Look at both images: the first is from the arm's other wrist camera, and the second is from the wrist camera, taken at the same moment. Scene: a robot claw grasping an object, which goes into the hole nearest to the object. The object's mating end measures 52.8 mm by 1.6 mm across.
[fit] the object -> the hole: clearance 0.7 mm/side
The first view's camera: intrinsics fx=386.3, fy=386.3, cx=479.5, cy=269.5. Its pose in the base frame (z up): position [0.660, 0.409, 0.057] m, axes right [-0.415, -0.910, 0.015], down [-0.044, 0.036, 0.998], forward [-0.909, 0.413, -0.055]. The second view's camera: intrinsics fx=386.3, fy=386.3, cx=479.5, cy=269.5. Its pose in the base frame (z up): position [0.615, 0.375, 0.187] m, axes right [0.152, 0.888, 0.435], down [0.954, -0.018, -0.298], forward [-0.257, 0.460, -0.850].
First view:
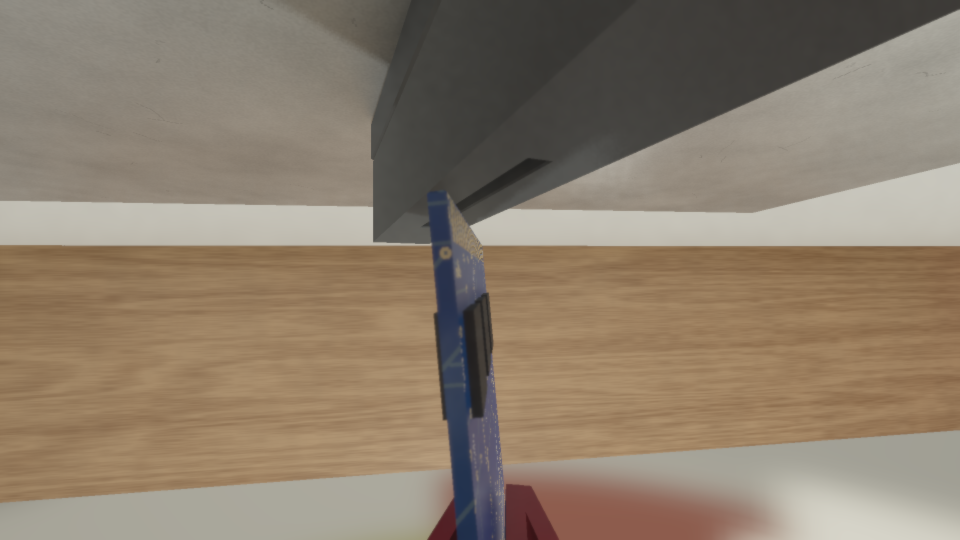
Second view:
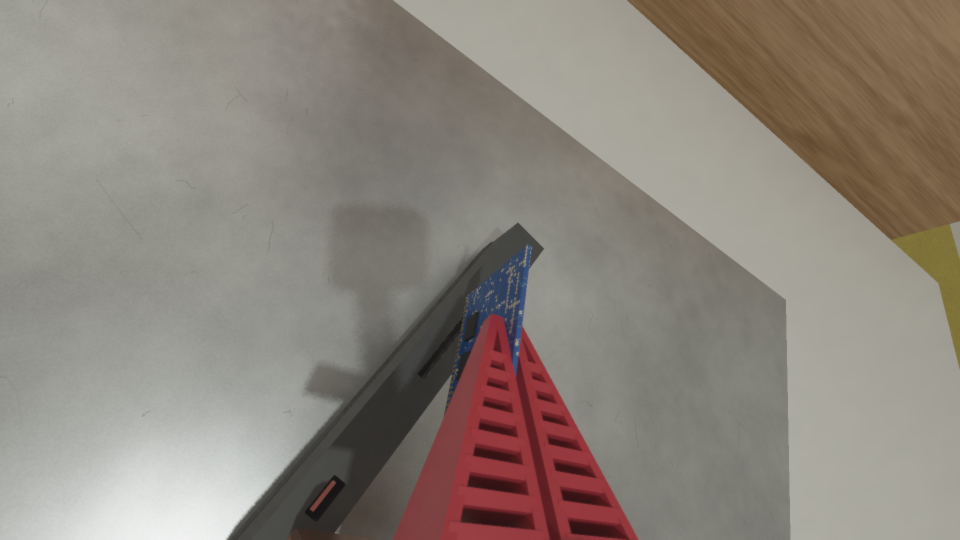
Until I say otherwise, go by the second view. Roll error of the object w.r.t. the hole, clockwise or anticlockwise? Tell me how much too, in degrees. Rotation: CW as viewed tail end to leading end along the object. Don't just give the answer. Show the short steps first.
Across its leading end, its midline runs from [442, 432] to [468, 298]
Matched to the hole, that would run from [413, 418] to [492, 312]
So it's rolled about 26° anticlockwise
Answer: 26° anticlockwise
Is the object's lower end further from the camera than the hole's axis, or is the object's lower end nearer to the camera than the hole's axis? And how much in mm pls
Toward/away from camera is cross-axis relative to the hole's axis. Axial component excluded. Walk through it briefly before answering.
The second view: leading end at [456, 360], hole at [461, 324]
The first view: leading end at [467, 230], hole at [464, 205]
Let g be the gap along the axis, d the offset away from the second view's camera, and s the offset downward in the second view
s ≈ 12.6 mm
In the second view it looks -7.4 mm out along the axis: 0.43 g + 0.9 d - 0.08 s = -7.4
In the first view it looks 3.6 mm out along the axis: 0.98 g + 0.14 d - 0.17 s = 3.6
Solving: g = 7.4 mm, d = -10.6 mm
Answer: 10.6 mm nearer
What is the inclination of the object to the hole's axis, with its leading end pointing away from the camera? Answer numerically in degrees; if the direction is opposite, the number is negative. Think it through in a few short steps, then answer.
If it were straight, the object would be seen about 23° from end-on
It's seen about 21° from end-on
Its tail end leans 23 - 21 = 2° nearer to the camera, so its leading end points further from the camera
Answer: 2
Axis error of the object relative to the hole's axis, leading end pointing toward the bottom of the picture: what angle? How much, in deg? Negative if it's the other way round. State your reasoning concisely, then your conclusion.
Leading end at [456, 360]
50 mm back along its center line: [516, 331]
If it were straight, that would be at [527, 342]
The difference has a component of 13.7 px toward the top of the picture
At about 3.77 px/mm, that's 13.7 / 3.77 = 3.6 mm
Its tail end leans asin(3.6 / 50) = 4° that way, so its leading end points toward the bottom of the picture
Answer: 4
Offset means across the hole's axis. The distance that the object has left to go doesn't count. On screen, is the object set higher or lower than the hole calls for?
lower
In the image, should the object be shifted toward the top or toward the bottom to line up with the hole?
Toward the top
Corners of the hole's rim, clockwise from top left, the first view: [420, 227], [528, 158], [549, 161], [432, 228]
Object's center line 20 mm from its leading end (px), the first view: [479, 365]
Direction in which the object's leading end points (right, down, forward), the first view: [-0.09, -1.00, 0.02]
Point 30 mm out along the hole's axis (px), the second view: [495, 309]
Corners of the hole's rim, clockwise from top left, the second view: [494, 278], [498, 282], [423, 379], [417, 374]
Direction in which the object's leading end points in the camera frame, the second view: [-0.37, 0.36, 0.86]
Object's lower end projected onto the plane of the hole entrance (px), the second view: [449, 362]
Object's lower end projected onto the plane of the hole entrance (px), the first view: [466, 180]
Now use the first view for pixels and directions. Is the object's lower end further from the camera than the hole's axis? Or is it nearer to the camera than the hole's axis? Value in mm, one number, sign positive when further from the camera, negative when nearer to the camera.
-16.5
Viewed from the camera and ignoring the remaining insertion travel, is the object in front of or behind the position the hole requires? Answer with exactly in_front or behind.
in_front
